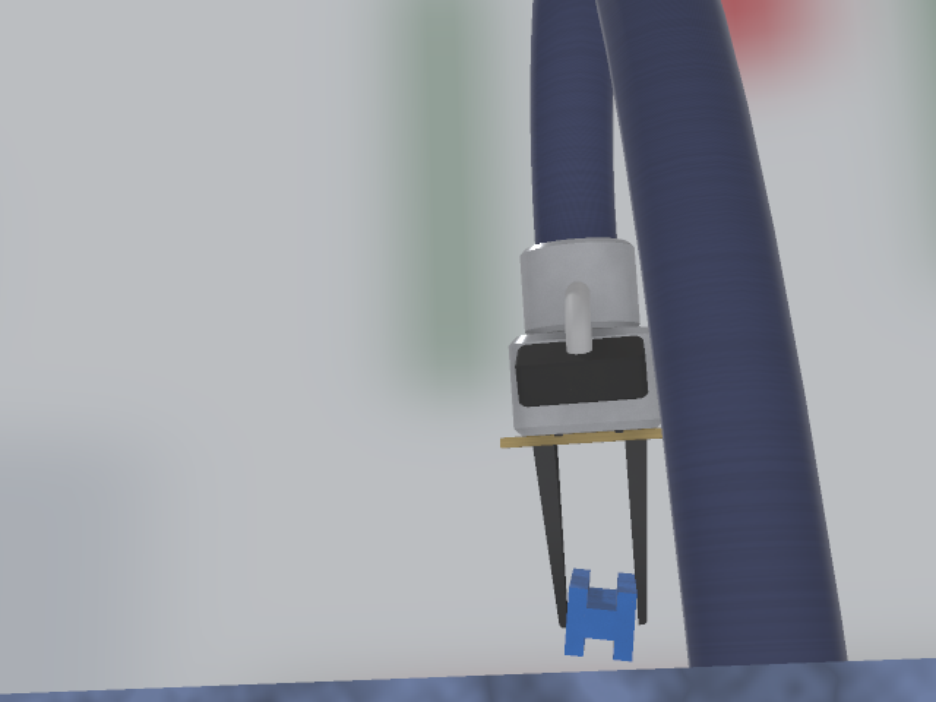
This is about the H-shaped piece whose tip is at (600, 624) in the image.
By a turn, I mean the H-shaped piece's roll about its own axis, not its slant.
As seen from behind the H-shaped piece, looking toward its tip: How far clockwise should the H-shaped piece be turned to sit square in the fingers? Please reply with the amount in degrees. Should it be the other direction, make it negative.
8.1
